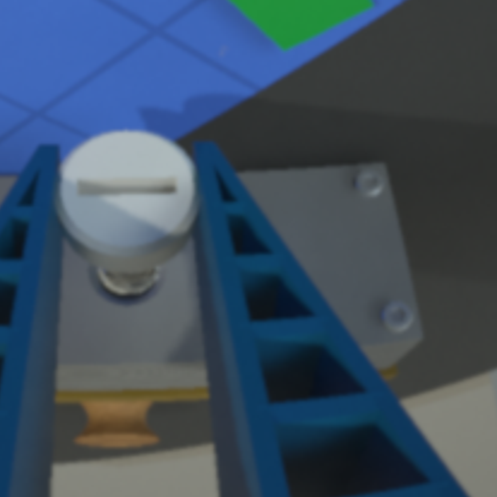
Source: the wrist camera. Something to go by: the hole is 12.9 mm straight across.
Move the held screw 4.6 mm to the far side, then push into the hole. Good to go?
Yes. It's already straight, so go ahead.
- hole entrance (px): [127, 269]
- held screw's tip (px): [128, 266]
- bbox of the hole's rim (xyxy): [96, 242, 157, 297]
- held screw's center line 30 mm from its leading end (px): [127, 197]
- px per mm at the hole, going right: 4.7
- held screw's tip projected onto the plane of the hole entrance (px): [129, 289]
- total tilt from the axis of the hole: 0 degrees
